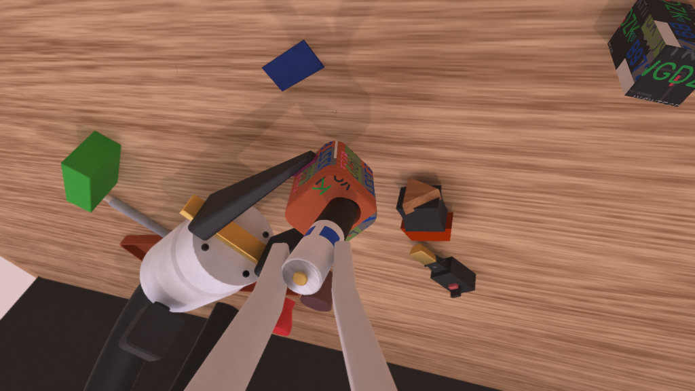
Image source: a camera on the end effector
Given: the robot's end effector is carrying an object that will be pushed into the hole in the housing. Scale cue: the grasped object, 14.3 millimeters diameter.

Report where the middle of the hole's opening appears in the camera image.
(342, 212)

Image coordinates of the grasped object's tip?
(341, 211)

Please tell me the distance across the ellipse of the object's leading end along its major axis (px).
32 px

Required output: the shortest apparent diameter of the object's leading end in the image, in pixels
28 px

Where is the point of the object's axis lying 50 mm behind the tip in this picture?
(300, 277)

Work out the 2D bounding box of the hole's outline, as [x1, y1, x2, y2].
[324, 198, 360, 227]

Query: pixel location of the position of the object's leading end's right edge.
(357, 214)

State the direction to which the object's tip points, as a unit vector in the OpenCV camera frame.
[0.25, -0.38, 0.89]

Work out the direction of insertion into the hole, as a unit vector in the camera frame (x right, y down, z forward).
[0.01, -0.55, 0.83]

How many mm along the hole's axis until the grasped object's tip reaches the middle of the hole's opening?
6 mm

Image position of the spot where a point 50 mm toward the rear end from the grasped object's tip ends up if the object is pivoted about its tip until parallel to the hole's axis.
(338, 301)

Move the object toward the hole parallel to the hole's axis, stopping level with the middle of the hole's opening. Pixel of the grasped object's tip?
(342, 203)

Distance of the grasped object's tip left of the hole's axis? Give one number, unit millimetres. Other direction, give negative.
0

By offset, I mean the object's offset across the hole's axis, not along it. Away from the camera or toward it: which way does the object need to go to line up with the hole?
away

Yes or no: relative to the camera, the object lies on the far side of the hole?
No

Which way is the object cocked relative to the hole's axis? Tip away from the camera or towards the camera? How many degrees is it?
Away, 10°

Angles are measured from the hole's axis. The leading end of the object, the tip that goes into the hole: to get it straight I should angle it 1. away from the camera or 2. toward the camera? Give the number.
2

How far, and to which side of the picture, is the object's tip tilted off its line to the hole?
14° to the right

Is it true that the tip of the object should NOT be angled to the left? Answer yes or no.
no

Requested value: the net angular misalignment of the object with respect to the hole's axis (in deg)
17°
